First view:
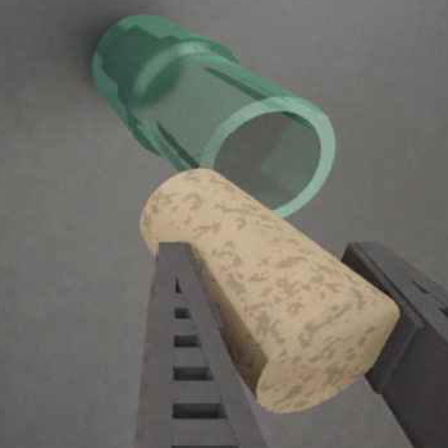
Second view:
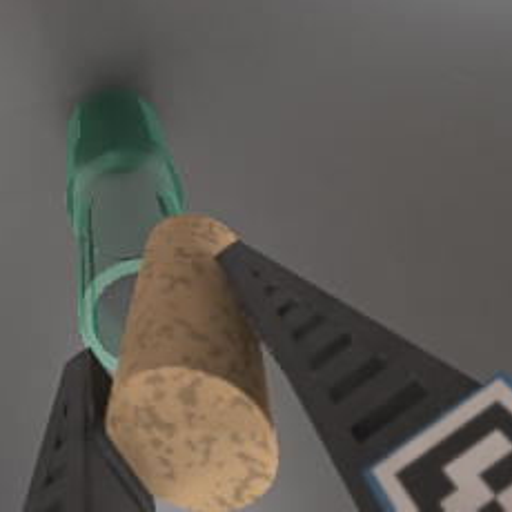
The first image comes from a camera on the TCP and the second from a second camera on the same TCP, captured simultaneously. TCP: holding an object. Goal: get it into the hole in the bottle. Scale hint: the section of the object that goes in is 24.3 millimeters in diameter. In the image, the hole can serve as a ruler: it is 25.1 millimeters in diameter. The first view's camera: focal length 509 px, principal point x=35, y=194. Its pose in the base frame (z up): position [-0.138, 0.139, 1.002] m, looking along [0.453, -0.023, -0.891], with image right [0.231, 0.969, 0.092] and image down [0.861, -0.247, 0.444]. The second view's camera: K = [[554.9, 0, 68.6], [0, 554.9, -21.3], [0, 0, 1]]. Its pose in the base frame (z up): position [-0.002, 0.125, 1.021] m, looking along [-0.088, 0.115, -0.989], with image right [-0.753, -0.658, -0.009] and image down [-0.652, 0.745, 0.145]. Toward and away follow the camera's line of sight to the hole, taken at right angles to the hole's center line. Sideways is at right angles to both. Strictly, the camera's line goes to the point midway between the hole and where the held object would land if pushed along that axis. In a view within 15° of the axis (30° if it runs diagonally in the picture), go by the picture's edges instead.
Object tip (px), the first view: x=185, y=212
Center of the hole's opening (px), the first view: x=266, y=164
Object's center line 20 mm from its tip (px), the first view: x=240, y=268
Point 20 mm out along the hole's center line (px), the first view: x=318, y=205
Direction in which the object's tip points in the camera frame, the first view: [-0.30, -0.51, 0.81]
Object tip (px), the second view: x=194, y=258
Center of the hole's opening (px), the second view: x=144, y=319
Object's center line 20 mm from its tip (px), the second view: x=192, y=327
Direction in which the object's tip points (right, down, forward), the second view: [0.24, -0.18, 0.96]
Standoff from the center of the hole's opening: 4 mm
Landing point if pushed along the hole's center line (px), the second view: x=190, y=247
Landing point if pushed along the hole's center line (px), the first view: x=179, y=204

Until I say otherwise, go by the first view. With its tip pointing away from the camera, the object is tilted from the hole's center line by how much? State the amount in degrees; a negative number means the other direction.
-12.7

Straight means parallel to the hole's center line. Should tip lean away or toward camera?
away

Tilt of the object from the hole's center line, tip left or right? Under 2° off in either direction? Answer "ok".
Left

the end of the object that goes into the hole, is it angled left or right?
left

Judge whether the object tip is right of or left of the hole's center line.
Left

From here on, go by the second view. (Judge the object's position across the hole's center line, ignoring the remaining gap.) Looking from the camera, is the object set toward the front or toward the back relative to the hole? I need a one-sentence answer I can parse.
It is set toward the front.

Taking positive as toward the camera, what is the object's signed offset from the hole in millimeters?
+16 mm
